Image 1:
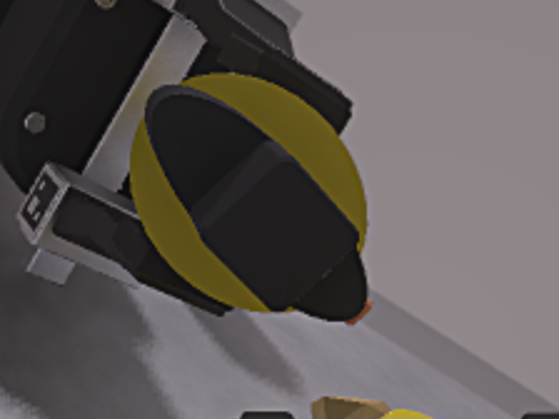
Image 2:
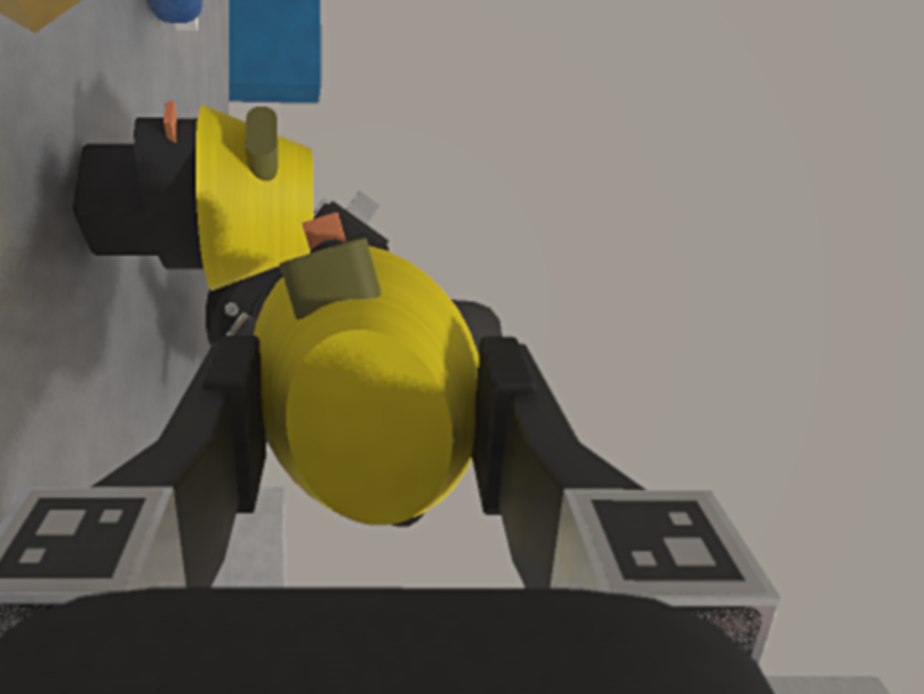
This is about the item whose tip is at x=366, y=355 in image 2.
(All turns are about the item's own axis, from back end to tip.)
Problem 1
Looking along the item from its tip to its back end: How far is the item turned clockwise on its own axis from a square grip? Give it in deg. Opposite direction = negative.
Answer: 16
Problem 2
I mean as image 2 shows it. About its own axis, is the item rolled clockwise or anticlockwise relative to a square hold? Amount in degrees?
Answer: 16° anticlockwise
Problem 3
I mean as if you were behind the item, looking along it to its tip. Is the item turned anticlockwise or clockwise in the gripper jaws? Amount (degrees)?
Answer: 16° anticlockwise
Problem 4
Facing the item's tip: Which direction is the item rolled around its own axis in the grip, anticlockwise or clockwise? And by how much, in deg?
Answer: 16° clockwise
